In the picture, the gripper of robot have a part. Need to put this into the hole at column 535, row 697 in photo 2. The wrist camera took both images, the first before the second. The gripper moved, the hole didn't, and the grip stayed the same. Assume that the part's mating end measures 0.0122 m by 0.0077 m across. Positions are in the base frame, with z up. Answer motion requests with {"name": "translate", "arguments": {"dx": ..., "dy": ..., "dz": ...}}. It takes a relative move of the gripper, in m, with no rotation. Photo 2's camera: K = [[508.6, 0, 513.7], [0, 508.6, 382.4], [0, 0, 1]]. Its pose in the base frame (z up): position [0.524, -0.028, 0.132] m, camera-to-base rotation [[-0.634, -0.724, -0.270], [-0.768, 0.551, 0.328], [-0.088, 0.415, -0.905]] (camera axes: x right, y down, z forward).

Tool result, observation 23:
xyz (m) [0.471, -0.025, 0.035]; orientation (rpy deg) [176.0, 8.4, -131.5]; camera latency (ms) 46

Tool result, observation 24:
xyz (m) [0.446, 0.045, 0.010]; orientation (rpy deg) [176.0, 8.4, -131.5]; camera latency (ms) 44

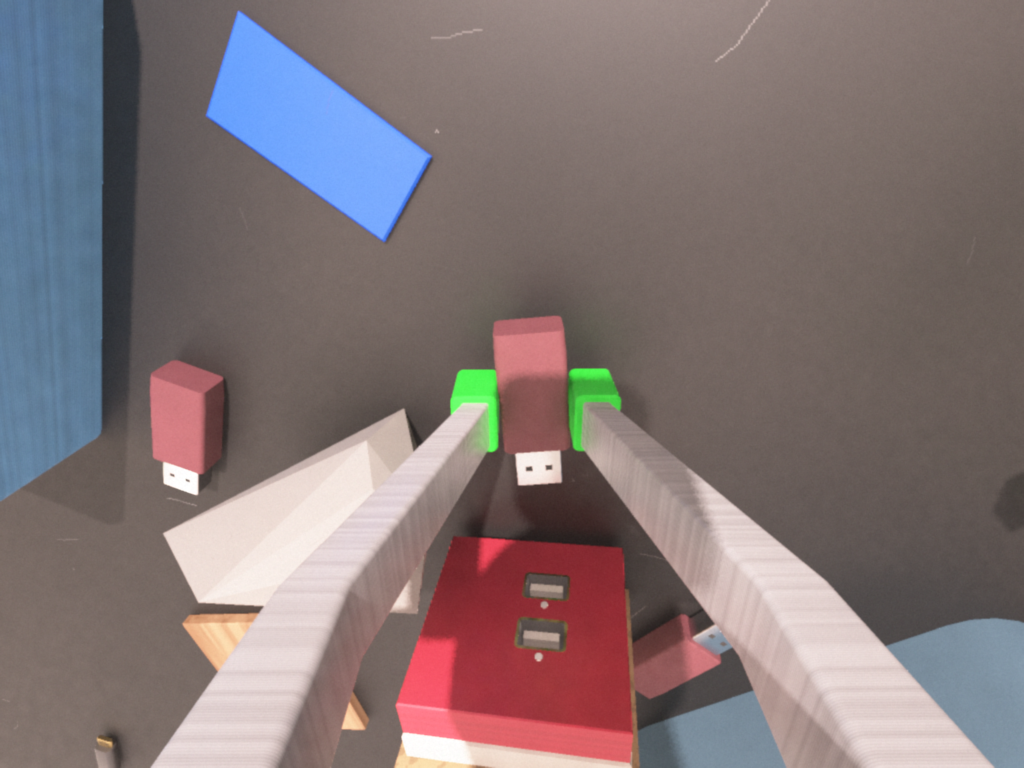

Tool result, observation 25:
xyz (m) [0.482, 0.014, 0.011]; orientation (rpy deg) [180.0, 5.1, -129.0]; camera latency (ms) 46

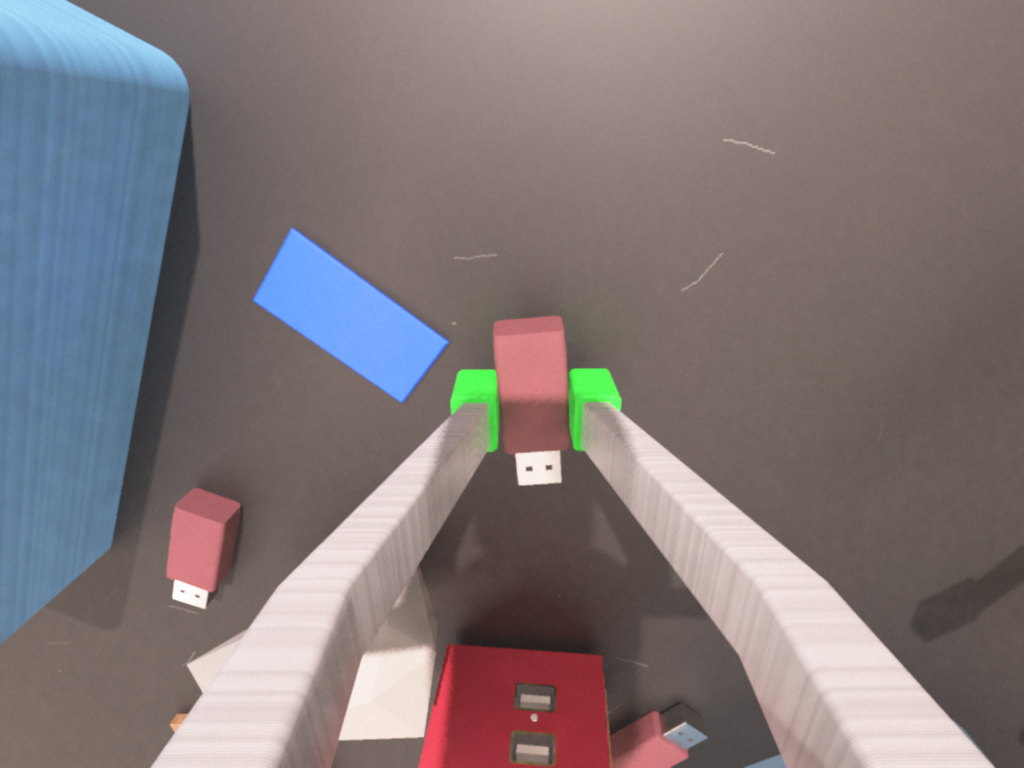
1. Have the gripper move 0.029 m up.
{"name": "translate", "arguments": {"dx": 0.000, "dy": 0.000, "dz": 0.029}}
